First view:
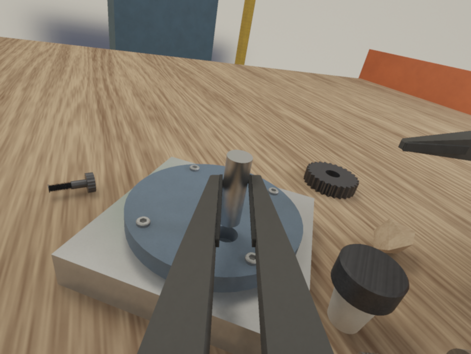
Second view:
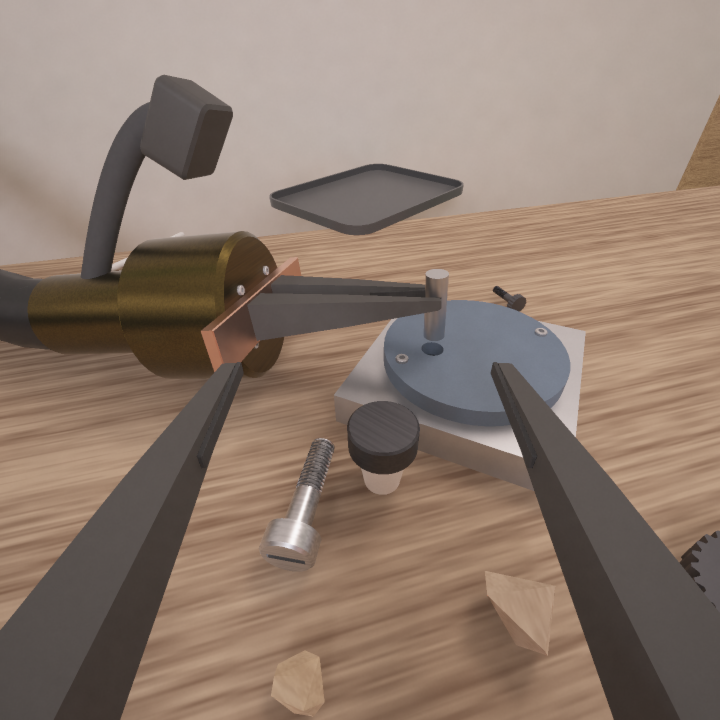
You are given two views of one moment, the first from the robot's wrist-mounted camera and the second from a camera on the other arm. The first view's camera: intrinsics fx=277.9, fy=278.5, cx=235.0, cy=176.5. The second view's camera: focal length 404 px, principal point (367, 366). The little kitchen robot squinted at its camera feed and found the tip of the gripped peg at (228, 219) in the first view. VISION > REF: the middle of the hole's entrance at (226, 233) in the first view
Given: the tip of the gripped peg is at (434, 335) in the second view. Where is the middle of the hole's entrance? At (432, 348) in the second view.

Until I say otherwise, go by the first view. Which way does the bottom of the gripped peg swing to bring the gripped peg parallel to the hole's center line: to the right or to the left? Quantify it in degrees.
1° left
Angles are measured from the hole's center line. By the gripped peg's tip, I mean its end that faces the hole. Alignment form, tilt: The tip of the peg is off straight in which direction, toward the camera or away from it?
The tip is off straight by 3° away from the camera.
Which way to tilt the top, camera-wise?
Away from the camera.
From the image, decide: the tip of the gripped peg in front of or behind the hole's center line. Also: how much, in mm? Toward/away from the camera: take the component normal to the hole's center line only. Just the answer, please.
0.0 mm
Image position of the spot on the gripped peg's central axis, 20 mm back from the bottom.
(234, 187)
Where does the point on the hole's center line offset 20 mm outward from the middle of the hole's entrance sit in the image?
(232, 202)
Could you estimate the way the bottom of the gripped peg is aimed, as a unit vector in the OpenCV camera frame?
[-0.14, 0.83, 0.54]
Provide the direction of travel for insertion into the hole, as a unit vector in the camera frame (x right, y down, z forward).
[-0.17, 0.85, 0.49]
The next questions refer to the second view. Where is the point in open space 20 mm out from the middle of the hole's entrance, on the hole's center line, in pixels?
(436, 318)
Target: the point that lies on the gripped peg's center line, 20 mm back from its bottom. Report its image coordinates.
(435, 303)
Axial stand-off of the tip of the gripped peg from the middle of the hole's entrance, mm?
9.4 mm
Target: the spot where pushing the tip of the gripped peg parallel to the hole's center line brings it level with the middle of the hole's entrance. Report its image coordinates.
(432, 348)
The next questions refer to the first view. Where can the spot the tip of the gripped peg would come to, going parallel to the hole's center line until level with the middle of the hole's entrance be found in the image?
(226, 233)
